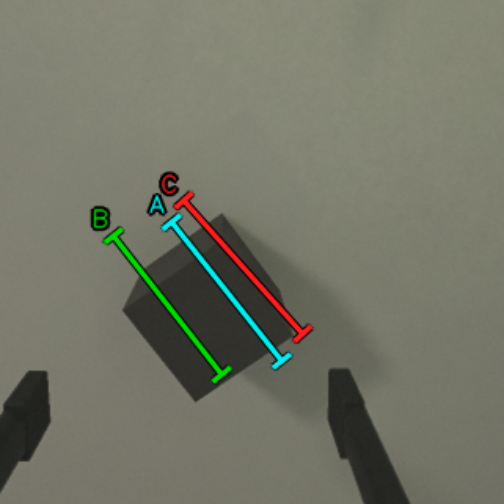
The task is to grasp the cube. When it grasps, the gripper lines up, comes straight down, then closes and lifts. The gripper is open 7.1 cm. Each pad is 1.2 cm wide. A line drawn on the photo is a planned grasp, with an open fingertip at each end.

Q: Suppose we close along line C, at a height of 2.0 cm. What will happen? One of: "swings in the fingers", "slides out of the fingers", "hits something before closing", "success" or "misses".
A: success
